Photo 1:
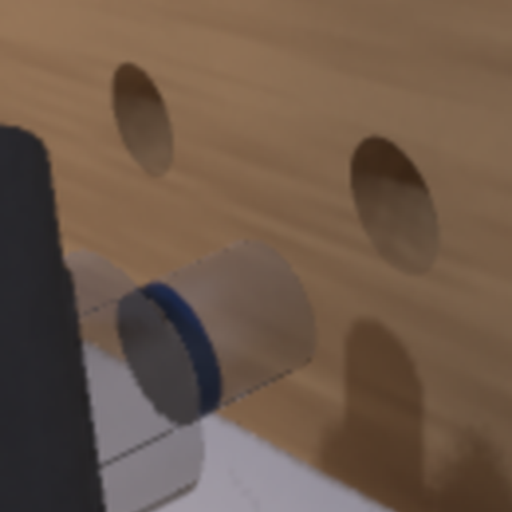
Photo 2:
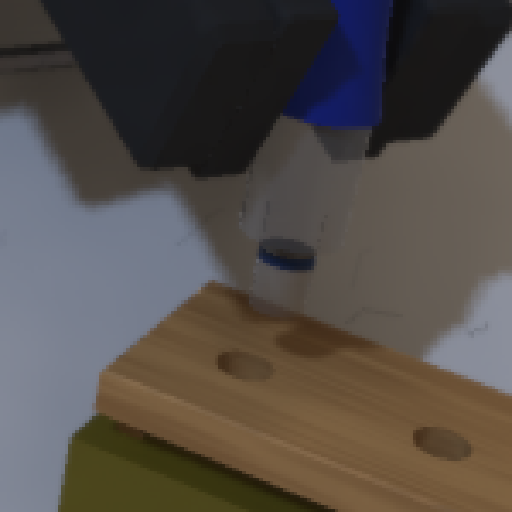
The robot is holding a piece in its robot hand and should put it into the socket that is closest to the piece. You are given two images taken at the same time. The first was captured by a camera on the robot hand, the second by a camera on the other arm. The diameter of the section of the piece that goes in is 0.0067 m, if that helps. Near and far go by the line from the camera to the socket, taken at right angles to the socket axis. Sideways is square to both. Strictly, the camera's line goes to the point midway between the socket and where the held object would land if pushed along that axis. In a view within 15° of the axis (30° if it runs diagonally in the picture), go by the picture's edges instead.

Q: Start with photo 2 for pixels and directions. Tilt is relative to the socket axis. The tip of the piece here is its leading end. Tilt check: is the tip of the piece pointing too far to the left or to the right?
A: right
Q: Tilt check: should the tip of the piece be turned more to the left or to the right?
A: left
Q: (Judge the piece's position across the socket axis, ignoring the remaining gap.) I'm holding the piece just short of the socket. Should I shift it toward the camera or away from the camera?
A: I should shift it toward the camera.
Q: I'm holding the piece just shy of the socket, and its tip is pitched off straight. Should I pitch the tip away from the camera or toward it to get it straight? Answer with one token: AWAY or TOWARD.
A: AWAY
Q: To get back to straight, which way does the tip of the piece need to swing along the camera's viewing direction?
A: Away from the camera
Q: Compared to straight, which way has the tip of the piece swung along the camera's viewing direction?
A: Toward the camera
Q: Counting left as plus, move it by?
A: 2.0 mm
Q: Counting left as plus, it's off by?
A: -2.0 mm
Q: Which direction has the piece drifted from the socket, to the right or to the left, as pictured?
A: It has drifted to the right.
